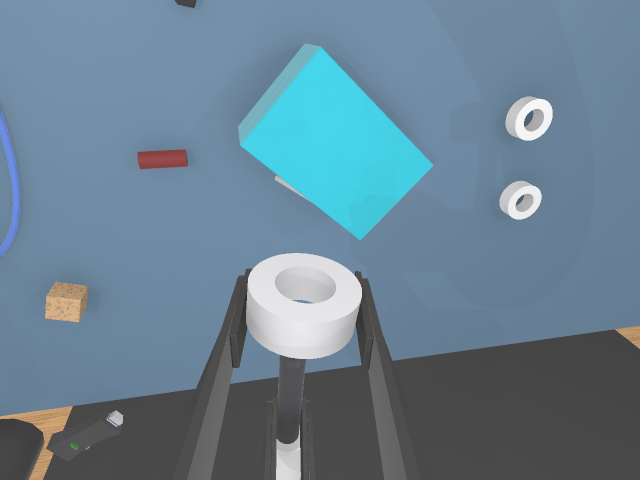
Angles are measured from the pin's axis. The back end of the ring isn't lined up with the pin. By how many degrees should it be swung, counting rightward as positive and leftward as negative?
-3°

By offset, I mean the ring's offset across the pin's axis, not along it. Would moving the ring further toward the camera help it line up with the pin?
No

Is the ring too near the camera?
Yes

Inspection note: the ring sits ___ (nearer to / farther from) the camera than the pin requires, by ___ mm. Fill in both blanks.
Nearer to, 9.6 mm

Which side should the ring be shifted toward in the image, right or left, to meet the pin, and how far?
Left, 1.9 mm
